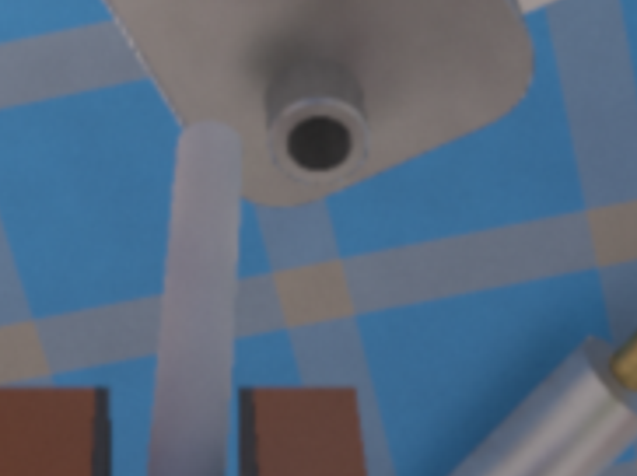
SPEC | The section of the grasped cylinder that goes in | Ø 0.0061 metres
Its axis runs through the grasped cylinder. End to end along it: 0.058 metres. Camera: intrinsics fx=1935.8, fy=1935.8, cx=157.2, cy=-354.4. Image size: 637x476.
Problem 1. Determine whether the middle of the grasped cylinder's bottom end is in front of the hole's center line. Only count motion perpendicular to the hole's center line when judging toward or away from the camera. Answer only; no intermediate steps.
yes

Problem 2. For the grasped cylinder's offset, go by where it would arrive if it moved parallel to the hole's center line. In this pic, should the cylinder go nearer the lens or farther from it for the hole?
Farther

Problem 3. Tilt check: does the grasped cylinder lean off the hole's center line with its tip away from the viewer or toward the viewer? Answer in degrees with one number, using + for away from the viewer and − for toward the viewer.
-6.6

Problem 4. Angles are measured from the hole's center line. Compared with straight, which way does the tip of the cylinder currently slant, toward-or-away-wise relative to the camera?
Toward the camera
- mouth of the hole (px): (319, 143)
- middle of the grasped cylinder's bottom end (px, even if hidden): (210, 142)
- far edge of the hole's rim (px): (321, 172)
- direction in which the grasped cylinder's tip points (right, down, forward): [0.07, -0.45, 0.89]
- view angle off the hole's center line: 34.5°
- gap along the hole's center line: 4.1 mm
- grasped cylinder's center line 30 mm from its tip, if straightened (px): (218, 362)
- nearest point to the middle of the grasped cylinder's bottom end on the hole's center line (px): (322, 169)
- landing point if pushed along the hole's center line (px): (209, 117)
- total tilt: 8.0°
